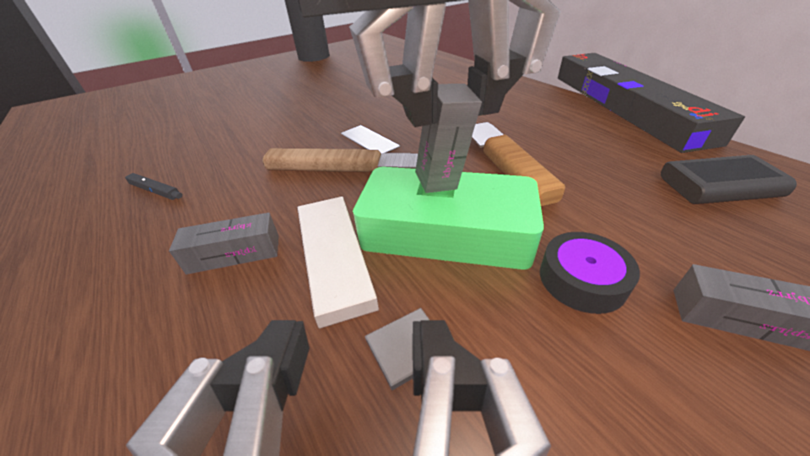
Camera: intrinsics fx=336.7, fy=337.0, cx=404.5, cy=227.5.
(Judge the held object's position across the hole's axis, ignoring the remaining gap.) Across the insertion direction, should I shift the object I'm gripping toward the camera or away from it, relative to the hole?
I should shift it away from the camera.
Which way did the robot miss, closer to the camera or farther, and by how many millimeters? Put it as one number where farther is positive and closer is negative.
-6 mm
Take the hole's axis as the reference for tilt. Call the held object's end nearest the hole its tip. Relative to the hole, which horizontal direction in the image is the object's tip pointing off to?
Left
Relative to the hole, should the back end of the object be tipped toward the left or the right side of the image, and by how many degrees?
Toward the left side, 9 degrees
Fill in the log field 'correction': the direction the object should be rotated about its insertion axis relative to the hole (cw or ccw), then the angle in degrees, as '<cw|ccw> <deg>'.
cw 28
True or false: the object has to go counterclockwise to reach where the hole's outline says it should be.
False.
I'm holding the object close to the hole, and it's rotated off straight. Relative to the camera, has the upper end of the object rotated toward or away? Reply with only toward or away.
toward
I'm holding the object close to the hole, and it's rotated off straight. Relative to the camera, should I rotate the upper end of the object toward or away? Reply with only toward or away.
away
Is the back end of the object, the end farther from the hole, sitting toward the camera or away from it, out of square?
Toward the camera
